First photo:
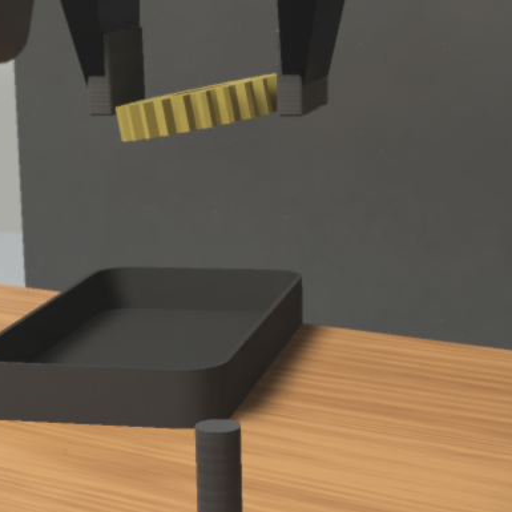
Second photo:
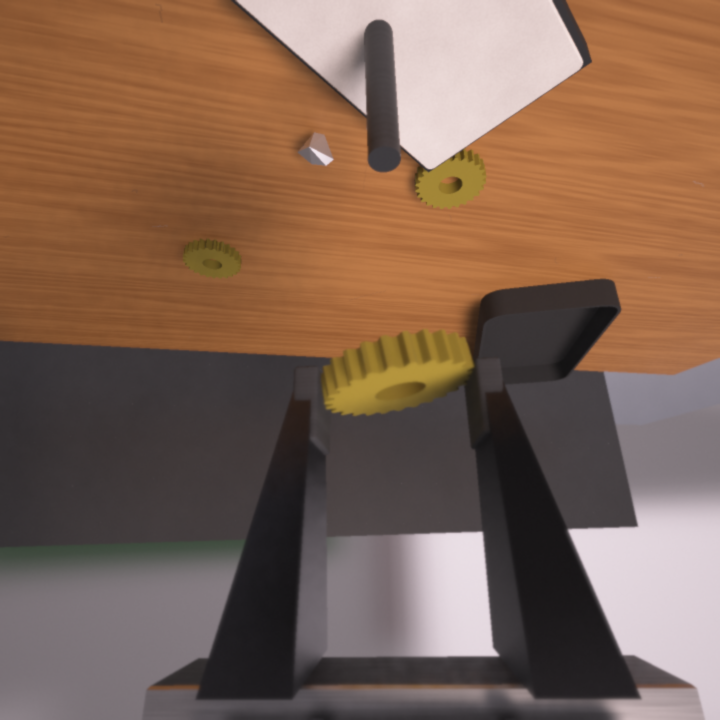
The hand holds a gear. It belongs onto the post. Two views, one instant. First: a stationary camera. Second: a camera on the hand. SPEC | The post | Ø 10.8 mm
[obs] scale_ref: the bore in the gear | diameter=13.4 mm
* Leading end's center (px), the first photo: (208, 123)
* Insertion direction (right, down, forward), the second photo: [-0.02, -0.94, 0.35]
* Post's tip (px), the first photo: (217, 425)
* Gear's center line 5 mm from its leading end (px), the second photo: (398, 381)
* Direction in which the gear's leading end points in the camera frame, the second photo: [-0.20, -0.91, 0.36]
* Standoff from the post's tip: 71.0 mm
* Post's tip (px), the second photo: (384, 159)
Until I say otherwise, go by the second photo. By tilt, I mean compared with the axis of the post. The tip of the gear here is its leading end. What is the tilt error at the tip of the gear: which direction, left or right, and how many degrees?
Left, 10°
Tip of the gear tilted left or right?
Left
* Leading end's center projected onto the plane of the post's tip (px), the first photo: (215, 427)
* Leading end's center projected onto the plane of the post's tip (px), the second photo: (384, 155)
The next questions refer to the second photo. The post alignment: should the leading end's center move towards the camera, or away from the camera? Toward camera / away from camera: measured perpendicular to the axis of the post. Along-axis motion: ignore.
Away
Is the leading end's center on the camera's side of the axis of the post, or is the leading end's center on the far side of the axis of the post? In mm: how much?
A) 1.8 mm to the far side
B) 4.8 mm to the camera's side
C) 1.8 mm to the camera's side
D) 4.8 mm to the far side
C
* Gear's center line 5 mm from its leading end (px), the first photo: (203, 101)
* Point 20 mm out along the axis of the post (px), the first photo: (215, 343)
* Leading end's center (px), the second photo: (394, 364)
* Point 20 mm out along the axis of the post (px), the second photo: (386, 210)
